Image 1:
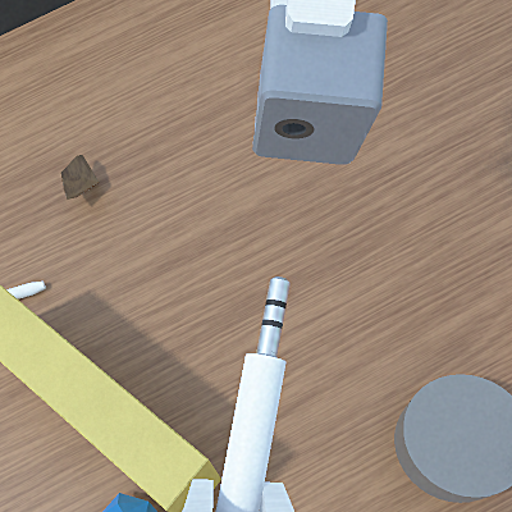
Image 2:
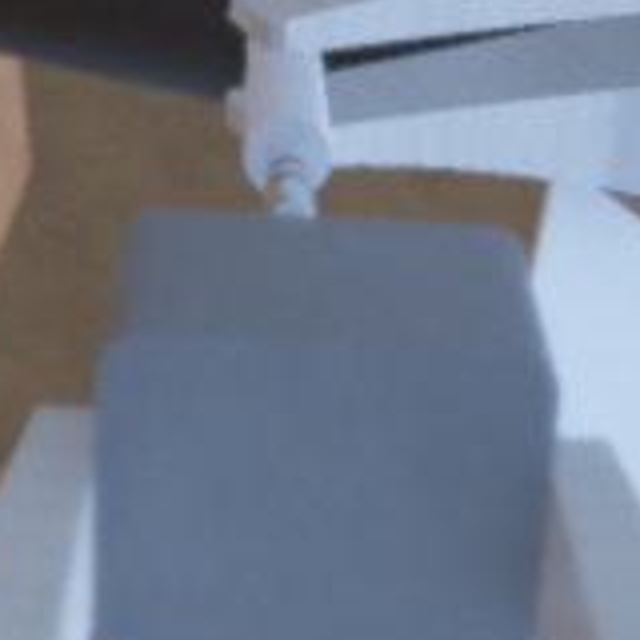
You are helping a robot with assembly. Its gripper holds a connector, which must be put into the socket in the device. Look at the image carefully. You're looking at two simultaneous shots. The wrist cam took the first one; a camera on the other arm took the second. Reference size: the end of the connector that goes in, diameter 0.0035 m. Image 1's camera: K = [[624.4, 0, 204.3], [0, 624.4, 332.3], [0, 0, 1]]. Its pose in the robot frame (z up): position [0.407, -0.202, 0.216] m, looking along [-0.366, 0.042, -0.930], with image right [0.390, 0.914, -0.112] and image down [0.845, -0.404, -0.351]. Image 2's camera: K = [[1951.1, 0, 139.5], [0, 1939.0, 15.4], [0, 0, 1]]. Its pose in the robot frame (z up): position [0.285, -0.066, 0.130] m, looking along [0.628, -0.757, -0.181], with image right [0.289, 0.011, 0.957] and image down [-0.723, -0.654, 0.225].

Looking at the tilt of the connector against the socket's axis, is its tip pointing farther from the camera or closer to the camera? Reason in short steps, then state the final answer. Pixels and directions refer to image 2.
Tip at (290, 217)
30 mm back along its center line: (285, 101)
If it were straight, that would be at (287, 71)
The difference has a component of 28.6 px farther from the camera
At about 10.71 px/mm, that's 28.6 / 10.71 = 2.7 mm
Its tail end leans asin(2.7 / 30) = 5° that way, so its tip points closer to the camera
So: Closer
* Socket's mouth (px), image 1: (294, 128)
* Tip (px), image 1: (280, 278)
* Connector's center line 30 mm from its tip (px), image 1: (248, 453)
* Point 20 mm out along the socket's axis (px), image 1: (284, 238)
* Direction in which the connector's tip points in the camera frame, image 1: [0.20, -0.97, 0.16]
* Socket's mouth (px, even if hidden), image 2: (332, 410)
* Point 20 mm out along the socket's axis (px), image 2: (324, 261)
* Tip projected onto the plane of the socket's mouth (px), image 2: (293, 404)
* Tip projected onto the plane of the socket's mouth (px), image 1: (293, 135)
